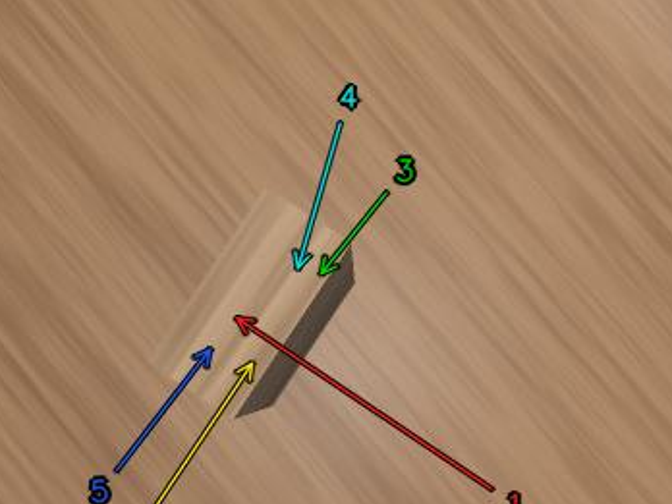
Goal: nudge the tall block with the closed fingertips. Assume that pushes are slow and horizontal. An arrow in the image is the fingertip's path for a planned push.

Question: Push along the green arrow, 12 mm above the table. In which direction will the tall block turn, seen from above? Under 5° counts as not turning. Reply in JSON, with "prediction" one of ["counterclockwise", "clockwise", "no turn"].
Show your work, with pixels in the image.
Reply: The push goes from [386, 192] to [321, 273].
In the image, it goes mostly down.
The center of mass is at [269, 315]. Projected to the push's height, it's at [281, 322].
The push's line passes through the center of mass.
Pushing down, through the center of mass, slides it with almost no turn.
Answer: {"prediction": "no turn"}
